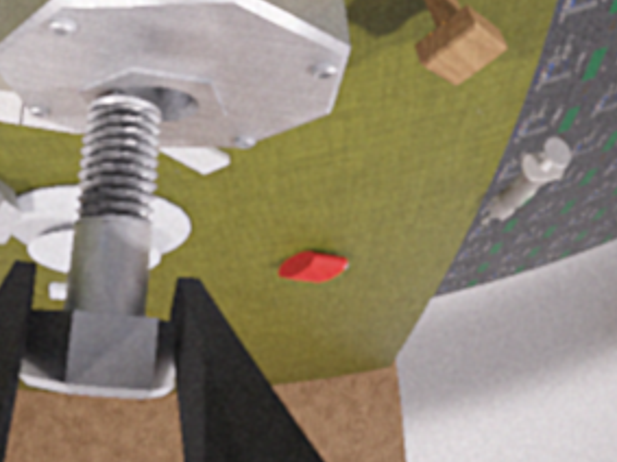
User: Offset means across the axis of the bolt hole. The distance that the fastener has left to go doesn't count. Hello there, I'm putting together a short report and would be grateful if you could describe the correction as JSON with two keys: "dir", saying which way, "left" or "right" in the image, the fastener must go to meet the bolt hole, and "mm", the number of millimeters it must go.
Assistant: {"dir": "right", "mm": 7.7}

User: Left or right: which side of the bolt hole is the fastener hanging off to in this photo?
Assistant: left
